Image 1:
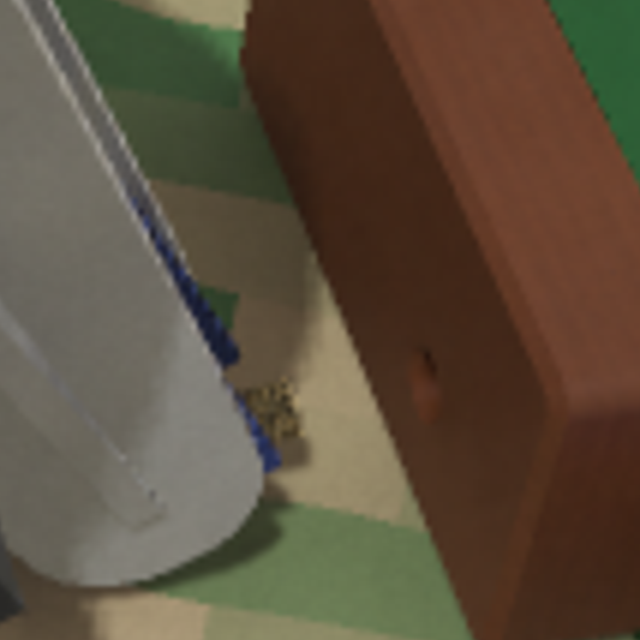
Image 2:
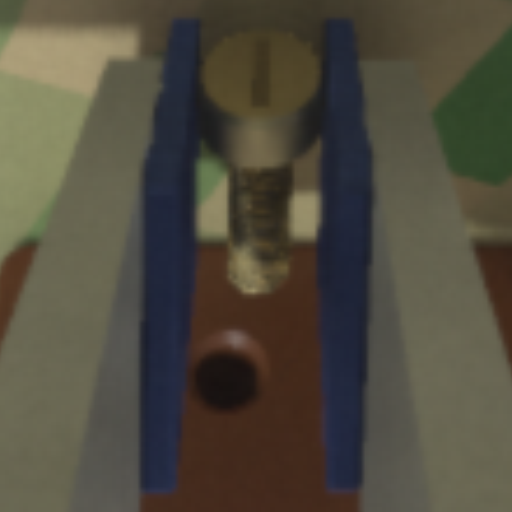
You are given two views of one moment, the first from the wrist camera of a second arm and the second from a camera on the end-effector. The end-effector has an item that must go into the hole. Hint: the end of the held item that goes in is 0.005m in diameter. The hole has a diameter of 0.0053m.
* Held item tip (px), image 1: (294, 408)
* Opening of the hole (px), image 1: (424, 385)
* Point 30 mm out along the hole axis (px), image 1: (69, 436)
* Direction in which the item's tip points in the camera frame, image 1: [0.97, -0.23, 0.09]
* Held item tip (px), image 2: (259, 269)
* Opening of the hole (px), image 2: (227, 372)
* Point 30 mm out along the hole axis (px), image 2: (227, 166)
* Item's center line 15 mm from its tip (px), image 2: (260, 142)
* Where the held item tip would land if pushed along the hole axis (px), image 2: (257, 330)
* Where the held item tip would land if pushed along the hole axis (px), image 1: (408, 391)
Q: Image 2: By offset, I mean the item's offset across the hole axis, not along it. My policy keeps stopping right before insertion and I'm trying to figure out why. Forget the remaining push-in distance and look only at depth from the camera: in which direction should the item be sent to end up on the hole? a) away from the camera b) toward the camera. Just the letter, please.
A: b
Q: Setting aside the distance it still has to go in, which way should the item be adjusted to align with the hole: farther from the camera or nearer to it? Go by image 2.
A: Nearer
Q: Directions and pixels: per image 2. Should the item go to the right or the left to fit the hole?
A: It should go to the left.
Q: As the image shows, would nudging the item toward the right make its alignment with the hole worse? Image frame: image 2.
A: Yes
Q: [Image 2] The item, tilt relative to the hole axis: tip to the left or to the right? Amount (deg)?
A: 0 deg
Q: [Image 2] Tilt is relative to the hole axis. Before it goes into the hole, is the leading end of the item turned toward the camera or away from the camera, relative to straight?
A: toward
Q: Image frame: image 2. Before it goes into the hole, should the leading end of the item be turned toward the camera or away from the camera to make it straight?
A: away
